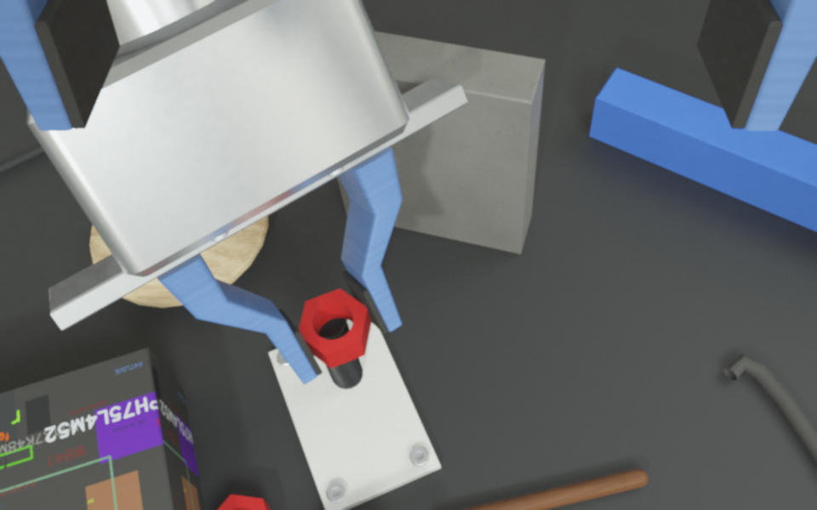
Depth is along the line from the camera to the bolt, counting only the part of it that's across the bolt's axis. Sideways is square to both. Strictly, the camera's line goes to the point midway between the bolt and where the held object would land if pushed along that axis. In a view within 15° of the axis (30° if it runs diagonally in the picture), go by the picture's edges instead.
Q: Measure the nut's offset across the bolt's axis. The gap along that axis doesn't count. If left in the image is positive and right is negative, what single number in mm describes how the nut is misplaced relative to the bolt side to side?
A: -1.6 mm
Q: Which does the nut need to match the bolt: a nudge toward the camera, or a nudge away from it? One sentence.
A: It needs a nudge away from the camera.
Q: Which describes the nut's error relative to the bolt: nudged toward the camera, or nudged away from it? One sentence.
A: It's nudged toward the camera.
